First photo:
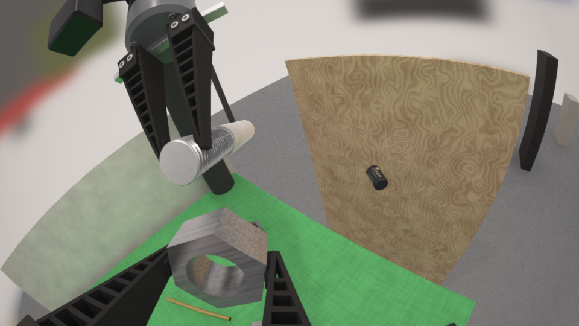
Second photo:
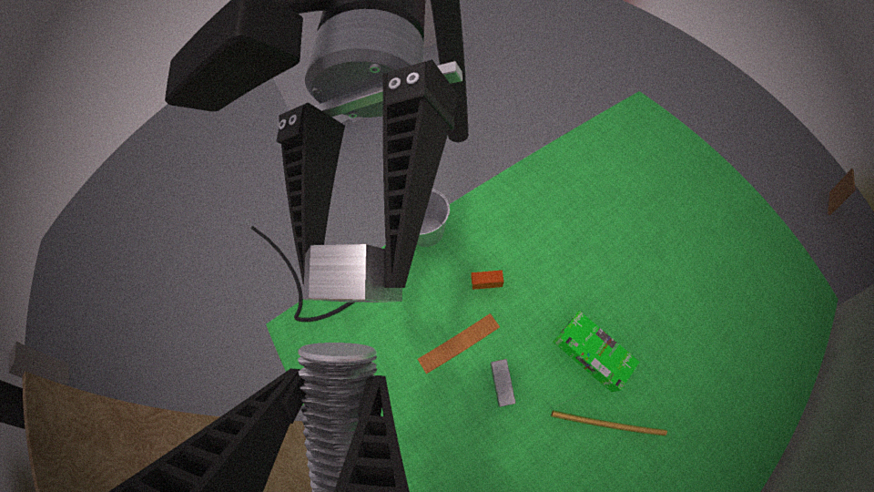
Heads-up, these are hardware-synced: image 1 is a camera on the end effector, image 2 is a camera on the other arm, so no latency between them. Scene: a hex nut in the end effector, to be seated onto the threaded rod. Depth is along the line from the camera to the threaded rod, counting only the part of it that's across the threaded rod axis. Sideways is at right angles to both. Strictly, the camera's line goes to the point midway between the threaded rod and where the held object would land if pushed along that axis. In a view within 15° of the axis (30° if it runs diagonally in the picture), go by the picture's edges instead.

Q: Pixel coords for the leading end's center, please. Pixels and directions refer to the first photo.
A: (224, 247)
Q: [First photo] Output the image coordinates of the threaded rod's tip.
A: (177, 163)
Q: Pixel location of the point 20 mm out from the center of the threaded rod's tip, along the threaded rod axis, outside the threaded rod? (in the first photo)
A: (156, 175)
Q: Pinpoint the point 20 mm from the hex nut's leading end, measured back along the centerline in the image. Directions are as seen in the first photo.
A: (215, 277)
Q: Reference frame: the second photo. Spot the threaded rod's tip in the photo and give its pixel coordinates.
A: (337, 348)
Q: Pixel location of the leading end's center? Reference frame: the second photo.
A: (350, 301)
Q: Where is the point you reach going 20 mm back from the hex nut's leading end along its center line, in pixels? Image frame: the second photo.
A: (351, 254)
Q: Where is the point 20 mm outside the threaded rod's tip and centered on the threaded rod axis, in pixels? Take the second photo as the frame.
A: (337, 280)
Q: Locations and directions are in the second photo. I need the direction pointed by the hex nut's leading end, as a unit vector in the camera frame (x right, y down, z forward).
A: [0.01, 0.98, -0.19]
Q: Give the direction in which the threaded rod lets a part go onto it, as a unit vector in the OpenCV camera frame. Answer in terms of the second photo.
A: [0.00, 0.99, -0.13]
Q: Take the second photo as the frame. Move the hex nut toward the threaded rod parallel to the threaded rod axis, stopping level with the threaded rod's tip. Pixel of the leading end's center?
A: (350, 330)
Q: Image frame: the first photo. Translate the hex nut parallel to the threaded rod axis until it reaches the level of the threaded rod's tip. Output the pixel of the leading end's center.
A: (230, 233)
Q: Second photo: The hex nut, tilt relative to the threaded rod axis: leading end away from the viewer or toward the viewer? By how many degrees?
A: Toward, 3 degrees
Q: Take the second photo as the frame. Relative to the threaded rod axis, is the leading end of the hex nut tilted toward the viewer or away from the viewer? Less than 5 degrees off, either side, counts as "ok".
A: ok
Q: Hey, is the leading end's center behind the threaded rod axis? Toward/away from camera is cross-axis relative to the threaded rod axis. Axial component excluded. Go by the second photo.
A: Yes
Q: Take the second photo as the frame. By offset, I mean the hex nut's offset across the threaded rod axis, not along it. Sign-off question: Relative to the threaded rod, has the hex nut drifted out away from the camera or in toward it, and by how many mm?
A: Out away from the camera, 43.8 mm
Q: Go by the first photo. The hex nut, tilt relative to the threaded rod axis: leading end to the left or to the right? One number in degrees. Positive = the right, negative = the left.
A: -3
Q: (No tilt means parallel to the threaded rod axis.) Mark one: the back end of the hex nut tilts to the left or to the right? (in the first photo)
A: right
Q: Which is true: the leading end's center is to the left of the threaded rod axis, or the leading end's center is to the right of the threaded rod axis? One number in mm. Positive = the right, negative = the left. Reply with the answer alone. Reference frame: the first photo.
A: 43.0
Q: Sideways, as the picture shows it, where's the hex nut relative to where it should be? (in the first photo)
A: Too far right
